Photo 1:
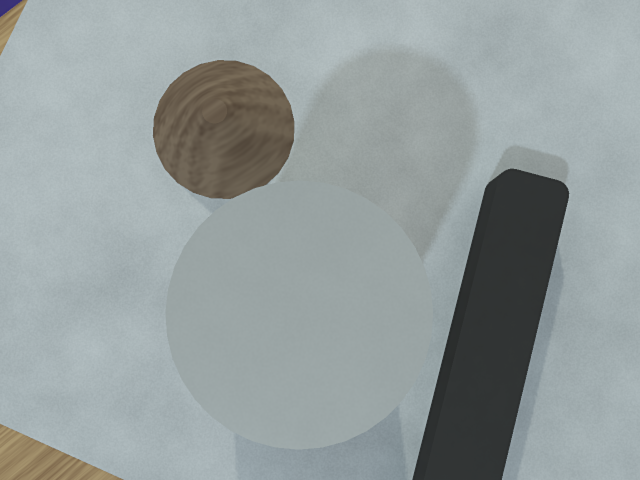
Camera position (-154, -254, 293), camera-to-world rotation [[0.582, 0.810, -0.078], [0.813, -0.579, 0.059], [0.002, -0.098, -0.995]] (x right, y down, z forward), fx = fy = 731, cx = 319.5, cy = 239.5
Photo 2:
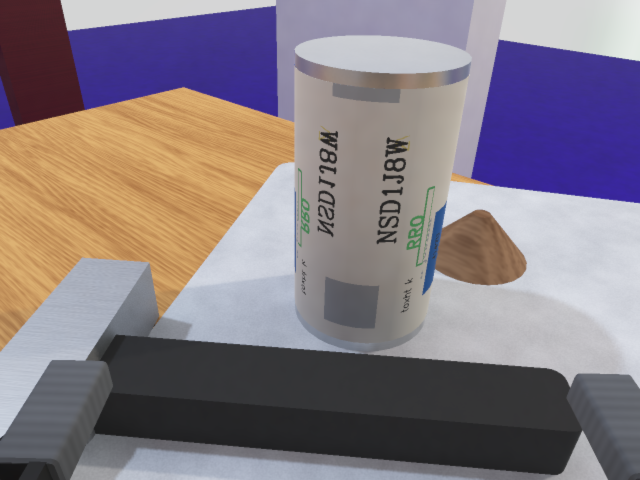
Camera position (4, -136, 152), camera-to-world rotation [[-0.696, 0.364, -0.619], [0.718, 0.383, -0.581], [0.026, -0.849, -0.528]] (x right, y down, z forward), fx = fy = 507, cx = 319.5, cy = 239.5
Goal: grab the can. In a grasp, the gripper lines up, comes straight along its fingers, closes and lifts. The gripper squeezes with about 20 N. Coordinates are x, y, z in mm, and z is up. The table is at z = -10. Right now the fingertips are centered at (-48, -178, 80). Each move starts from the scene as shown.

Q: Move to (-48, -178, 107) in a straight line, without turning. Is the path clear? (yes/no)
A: yes

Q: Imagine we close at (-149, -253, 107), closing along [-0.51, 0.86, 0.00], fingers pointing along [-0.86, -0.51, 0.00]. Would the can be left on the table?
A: No.

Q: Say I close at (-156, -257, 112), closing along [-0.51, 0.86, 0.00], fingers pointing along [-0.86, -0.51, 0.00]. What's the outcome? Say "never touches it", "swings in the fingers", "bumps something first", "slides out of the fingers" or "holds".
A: holds

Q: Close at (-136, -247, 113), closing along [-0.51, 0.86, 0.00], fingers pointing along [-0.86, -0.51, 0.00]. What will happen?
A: It slips out as the fingers close.

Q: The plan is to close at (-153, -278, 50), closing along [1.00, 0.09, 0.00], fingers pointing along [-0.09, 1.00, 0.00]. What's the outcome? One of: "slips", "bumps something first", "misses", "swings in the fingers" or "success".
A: slips

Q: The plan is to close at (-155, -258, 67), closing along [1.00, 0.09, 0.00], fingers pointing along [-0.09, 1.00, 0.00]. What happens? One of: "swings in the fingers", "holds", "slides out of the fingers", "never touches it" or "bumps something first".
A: holds
